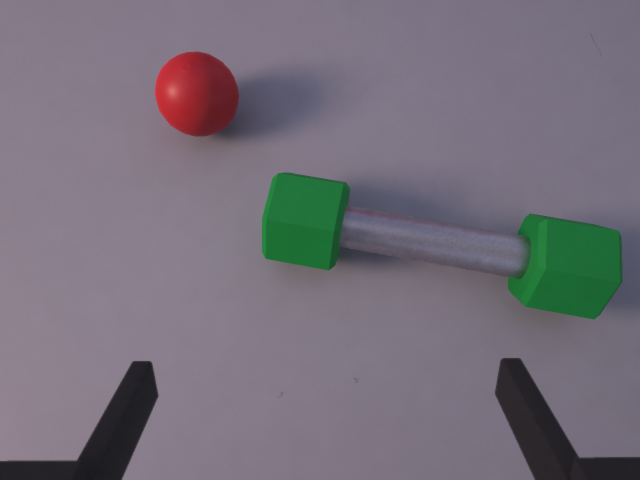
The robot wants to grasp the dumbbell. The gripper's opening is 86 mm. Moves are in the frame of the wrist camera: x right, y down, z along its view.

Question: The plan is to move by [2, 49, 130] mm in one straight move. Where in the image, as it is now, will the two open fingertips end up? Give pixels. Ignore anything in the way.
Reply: [244, 400] and [408, 399]

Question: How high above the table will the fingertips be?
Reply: 11 mm

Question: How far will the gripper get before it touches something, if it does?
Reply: All the way

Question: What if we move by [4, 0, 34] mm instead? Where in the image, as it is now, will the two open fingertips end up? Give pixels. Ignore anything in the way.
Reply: [205, 347] and [471, 345]

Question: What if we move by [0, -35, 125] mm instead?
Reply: [239, 240] and [406, 239]
